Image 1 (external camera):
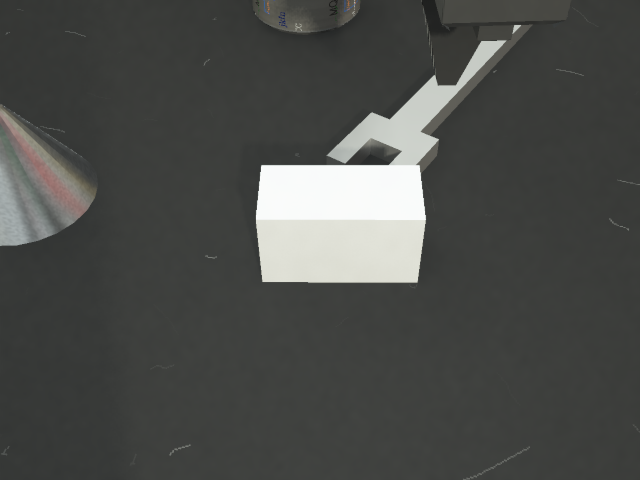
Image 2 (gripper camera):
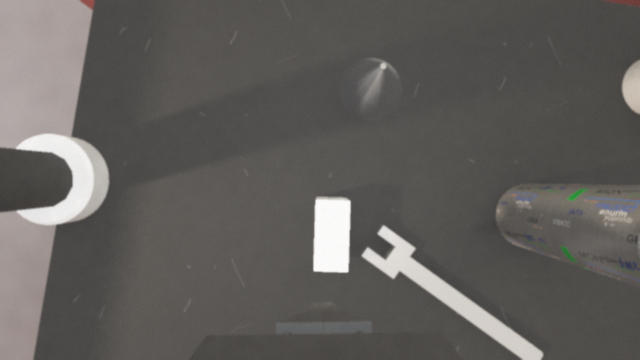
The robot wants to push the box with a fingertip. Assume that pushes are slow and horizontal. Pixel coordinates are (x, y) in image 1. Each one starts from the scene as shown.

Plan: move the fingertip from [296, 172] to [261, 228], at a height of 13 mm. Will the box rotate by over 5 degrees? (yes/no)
yes

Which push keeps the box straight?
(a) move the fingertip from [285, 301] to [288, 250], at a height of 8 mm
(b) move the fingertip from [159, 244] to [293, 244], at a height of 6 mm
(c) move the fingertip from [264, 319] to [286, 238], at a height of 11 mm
(b)

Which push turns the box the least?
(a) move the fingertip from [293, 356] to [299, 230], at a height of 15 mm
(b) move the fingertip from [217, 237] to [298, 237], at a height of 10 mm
(b)
